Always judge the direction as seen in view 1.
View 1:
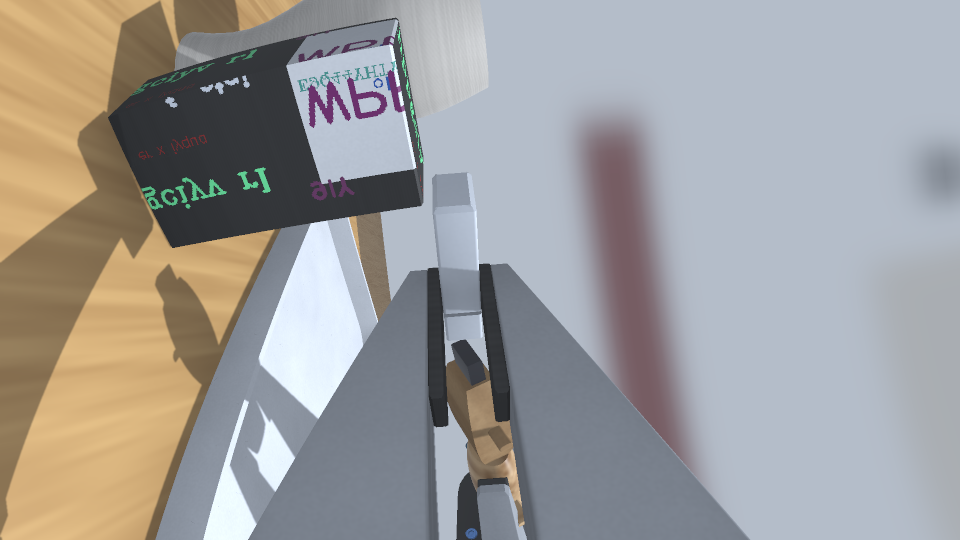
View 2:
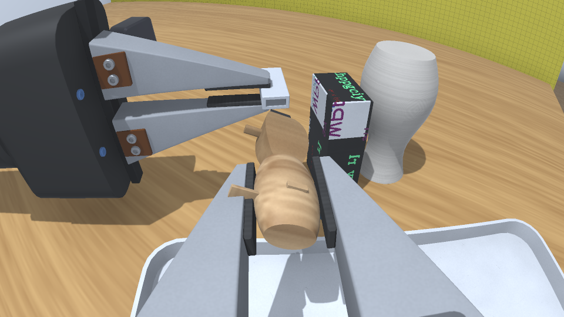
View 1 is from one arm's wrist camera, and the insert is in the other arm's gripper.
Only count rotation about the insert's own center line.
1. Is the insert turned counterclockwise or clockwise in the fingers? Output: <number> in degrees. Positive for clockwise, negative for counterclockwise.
-27
